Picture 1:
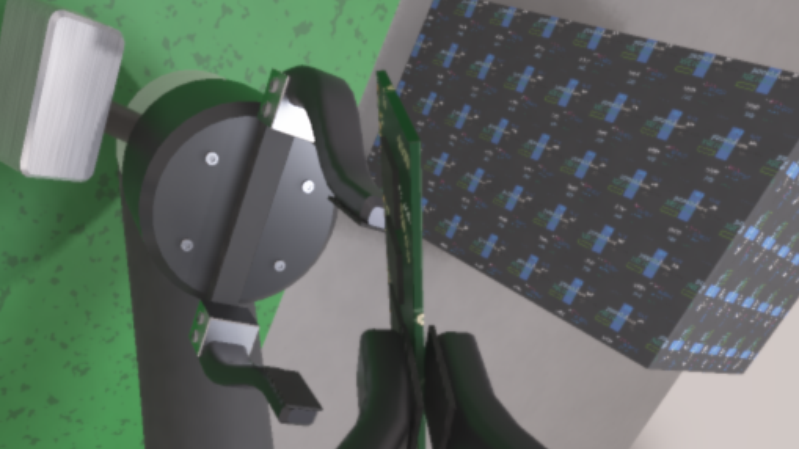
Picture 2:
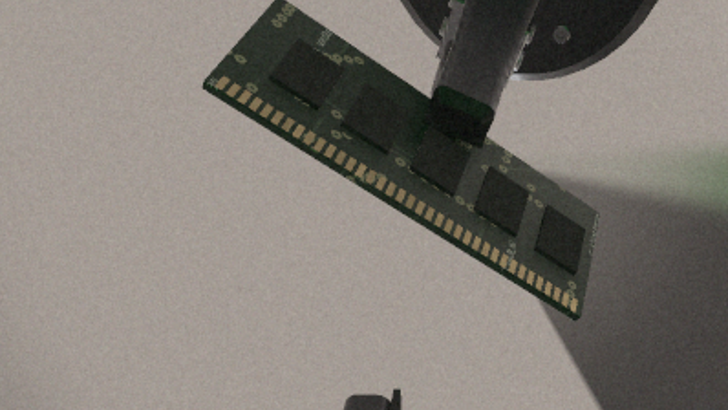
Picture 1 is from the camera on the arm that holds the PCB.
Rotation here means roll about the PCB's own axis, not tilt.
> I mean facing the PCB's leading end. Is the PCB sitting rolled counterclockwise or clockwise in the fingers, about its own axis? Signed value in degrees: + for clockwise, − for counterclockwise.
9
